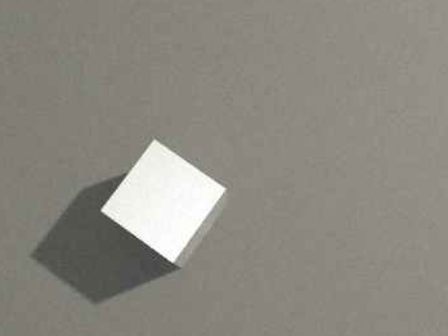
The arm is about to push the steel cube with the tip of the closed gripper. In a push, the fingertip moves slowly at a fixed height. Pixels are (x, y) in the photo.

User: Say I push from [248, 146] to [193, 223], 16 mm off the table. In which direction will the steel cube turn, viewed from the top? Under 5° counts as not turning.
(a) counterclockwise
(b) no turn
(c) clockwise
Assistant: c
